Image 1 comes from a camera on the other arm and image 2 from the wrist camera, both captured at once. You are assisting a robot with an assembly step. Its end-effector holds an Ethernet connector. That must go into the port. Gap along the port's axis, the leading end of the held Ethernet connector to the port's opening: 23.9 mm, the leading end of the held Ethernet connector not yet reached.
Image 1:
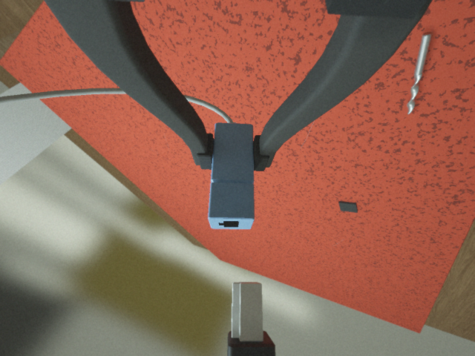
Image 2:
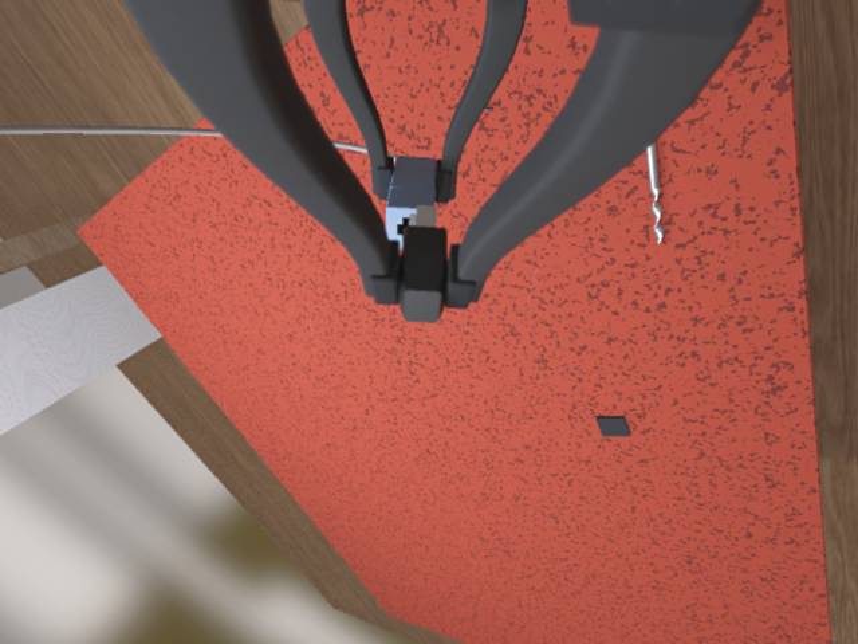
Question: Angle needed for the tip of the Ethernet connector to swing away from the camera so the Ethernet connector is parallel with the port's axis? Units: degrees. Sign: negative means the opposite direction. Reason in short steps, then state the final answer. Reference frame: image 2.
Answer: If it were straight, the Ethernet connector would be seen about 31° from end-on
It's seen about 33° from end-on
Its back end leans 33 - 31 = 2° further from the camera, so its tip points nearer to the camera
=> 2
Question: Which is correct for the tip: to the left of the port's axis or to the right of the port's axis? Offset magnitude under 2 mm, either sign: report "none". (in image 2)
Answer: right
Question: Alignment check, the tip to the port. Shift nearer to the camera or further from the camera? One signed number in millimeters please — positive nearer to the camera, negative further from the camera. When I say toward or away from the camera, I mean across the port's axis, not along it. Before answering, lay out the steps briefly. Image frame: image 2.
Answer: Image 2: tip at (426,220), port at (410,230)
Image 1: tip at (249,282), port at (231,224)
Let g be the gap along the axis, d the offset away from image 2's camera, and s the offset to the right in image 2
s ≈ 5.6 mm
In image 2 it looks -3.8 mm out along the axis: 0.54 g + 0.84 d - 0.03 s = -3.8
In image 1 it looks 18.7 mm out along the axis: 0.97 g + 0.23 d + 0.01 s = 18.7
Solving: g = 23.9 mm, d = -19.7 mm
=> -19.7
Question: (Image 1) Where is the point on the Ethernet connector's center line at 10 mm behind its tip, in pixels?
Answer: (249,317)
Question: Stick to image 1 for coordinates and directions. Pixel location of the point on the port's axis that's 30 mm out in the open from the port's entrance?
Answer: (229,299)
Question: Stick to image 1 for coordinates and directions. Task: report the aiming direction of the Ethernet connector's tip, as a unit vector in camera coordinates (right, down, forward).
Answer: [0.01, -0.92, 0.38]
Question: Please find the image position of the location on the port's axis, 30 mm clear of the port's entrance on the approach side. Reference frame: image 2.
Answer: (405,275)
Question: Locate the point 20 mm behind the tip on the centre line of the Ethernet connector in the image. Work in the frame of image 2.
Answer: (424,257)
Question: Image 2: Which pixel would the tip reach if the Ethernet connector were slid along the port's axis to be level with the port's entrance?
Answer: (427,187)
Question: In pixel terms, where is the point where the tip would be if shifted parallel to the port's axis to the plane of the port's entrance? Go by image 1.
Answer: (249,212)
